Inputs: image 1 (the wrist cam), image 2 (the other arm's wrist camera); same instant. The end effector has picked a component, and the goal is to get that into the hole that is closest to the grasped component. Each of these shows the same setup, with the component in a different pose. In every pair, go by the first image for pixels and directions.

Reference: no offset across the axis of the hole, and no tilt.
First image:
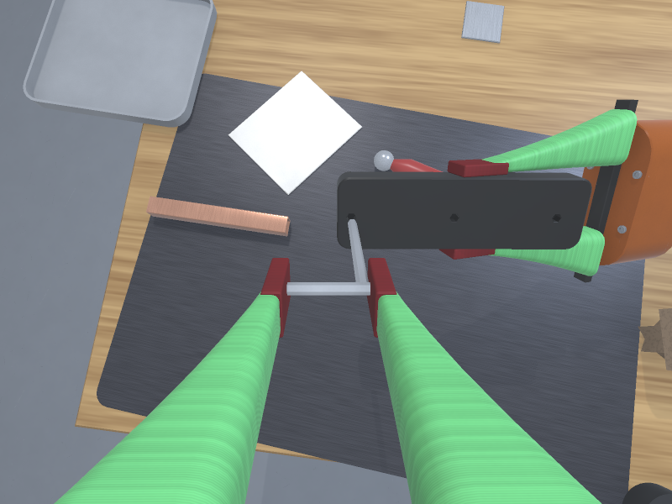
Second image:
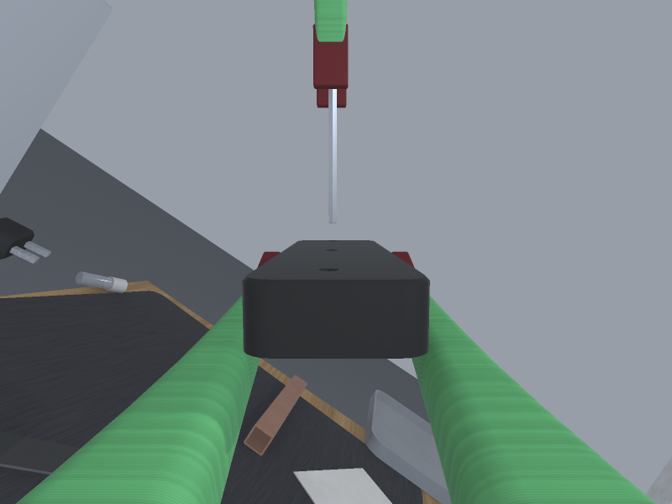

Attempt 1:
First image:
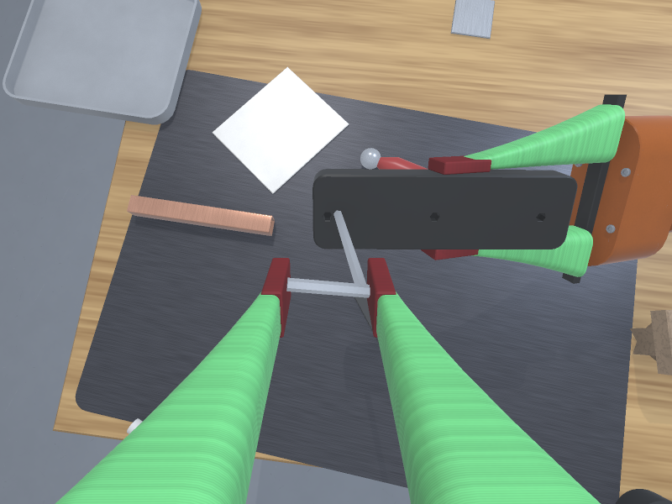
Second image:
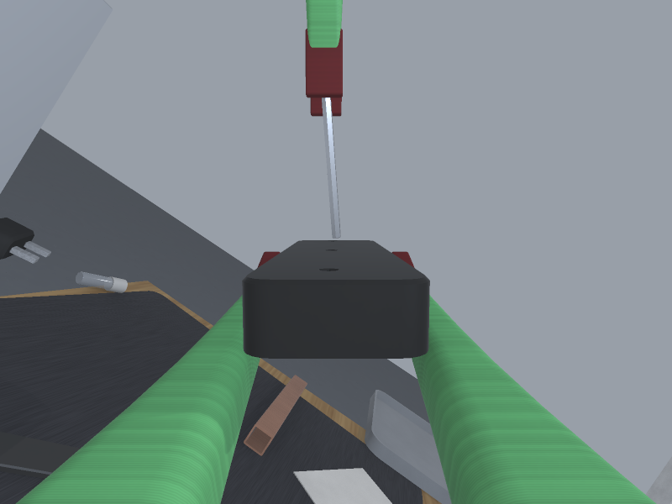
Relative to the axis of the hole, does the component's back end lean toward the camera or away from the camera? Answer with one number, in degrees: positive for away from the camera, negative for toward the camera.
4
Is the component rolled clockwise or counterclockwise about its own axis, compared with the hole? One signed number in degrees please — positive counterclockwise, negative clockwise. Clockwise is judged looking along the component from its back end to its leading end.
-9
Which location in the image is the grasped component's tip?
(337, 214)

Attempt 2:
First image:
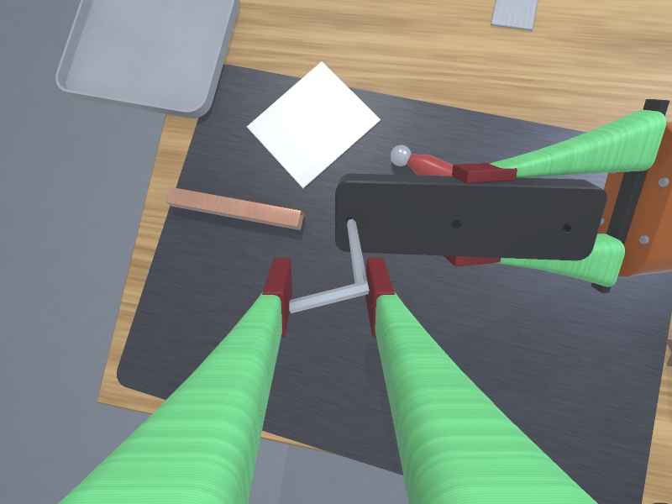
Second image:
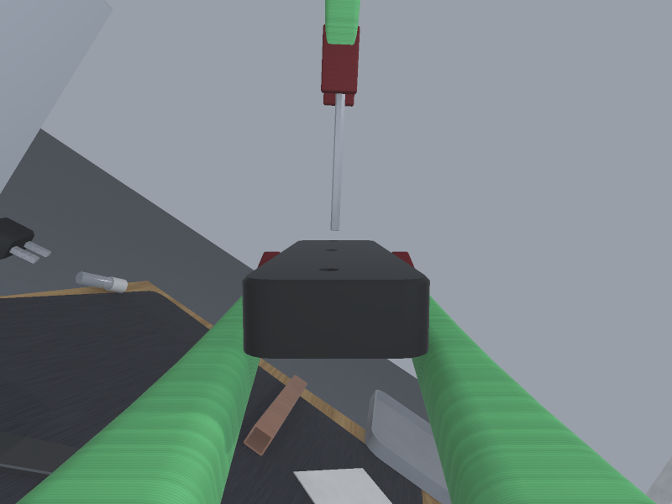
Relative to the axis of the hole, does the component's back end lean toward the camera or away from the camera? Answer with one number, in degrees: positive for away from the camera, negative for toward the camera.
-3
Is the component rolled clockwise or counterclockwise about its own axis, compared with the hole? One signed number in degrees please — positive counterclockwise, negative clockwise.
16
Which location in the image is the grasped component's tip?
(351, 222)

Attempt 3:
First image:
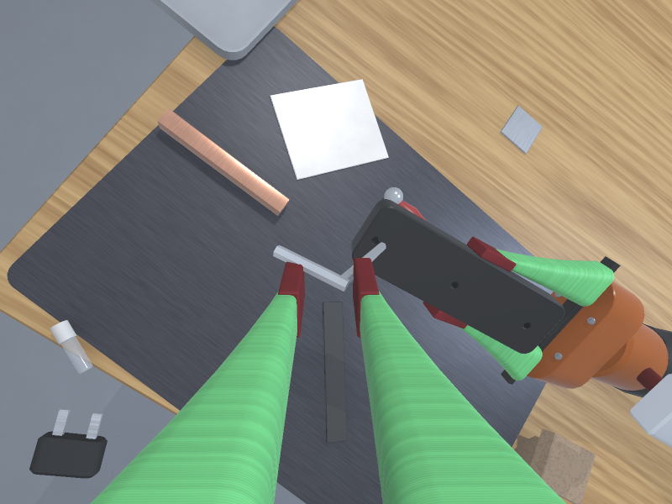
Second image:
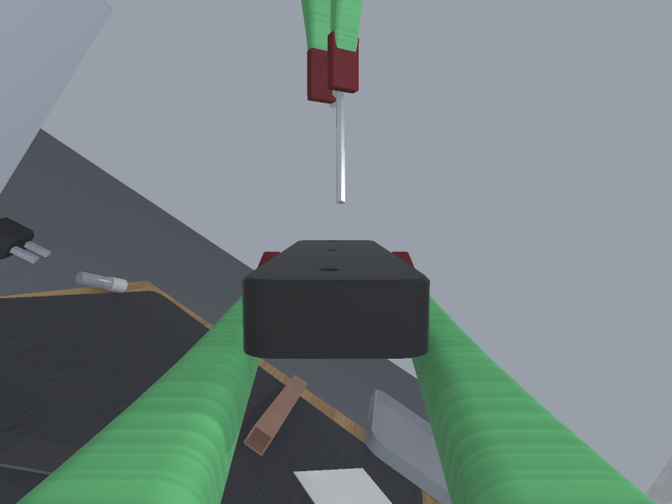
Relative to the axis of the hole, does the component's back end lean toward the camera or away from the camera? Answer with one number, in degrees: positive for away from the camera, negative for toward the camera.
-16
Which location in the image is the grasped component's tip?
(382, 246)
